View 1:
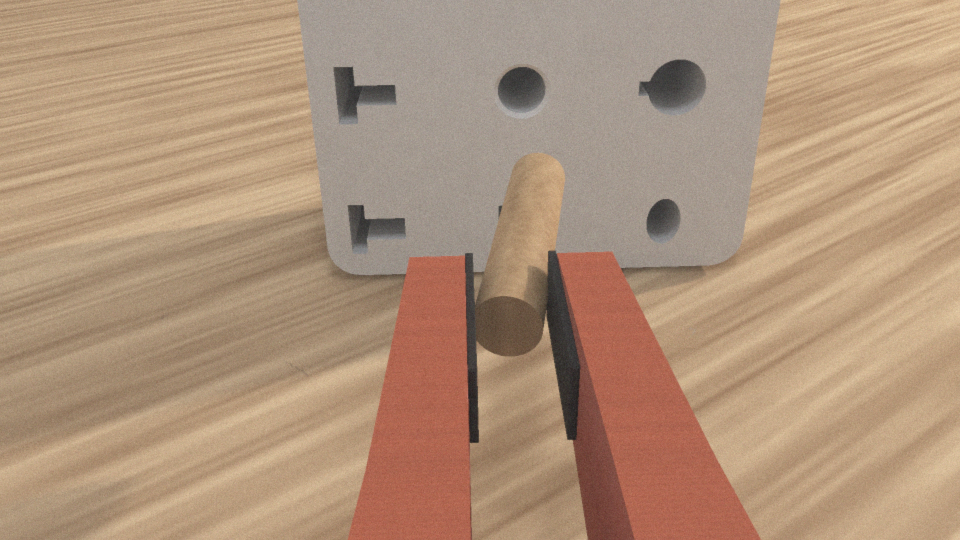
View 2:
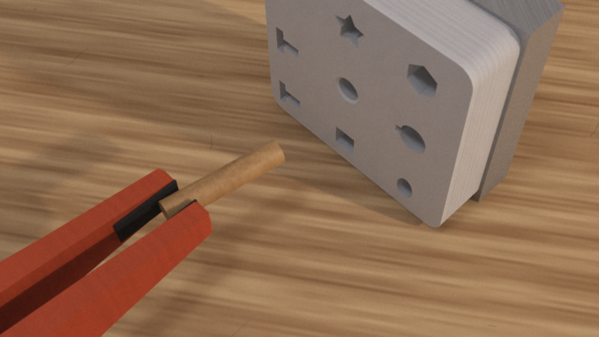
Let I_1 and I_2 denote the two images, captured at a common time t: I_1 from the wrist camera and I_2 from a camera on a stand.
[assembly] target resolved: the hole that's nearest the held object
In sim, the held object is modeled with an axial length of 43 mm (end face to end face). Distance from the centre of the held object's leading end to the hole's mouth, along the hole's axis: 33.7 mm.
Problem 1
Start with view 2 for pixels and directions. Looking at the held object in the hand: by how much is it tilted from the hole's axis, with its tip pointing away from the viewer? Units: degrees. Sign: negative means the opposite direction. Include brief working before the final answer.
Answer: If it were straight, the held object would be seen about 68° from end-on
It's seen about 73° from end-on
Its rear end leans 73 - 68 = 5° away from the viewer, so its tip points toward the viewer
=> -5

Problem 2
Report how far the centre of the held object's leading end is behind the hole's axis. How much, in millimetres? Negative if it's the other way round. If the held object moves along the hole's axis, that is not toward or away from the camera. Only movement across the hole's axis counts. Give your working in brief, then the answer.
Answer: View 2: tip at (277, 150), hole at (346, 90)
View 1: tip at (538, 177), hole at (522, 91)
Let g be the gap along the axis, d the offset away from view 2's camera, and s the offset downward in view 2
s ≈ 1.9 mm
In view 2 it looks 30.8 mm out along the axis: 0.88 g + 0.48 d = 30.8
In view 1 it looks -0.3 mm across the axis (right is positive): -0.67 d + 0.74 s = -0.3
Solving: g = 33.6 mm, d = 2.5 mm
=> 2.5

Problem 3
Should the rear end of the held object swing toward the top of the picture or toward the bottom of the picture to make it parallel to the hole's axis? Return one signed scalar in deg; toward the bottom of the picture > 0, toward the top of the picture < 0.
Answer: 8
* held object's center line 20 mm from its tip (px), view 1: (526, 235)
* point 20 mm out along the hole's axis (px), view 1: (529, 128)
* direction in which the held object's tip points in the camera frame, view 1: [0.15, -0.51, 0.85]
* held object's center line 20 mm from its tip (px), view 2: (227, 178)
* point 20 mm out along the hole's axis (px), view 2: (306, 121)
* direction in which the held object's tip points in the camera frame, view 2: [0.83, -0.47, 0.30]
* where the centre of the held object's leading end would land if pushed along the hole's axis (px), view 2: (347, 97)
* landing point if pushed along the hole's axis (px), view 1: (523, 107)

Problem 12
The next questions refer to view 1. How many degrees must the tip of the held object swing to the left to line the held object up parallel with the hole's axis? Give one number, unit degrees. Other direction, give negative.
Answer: 10
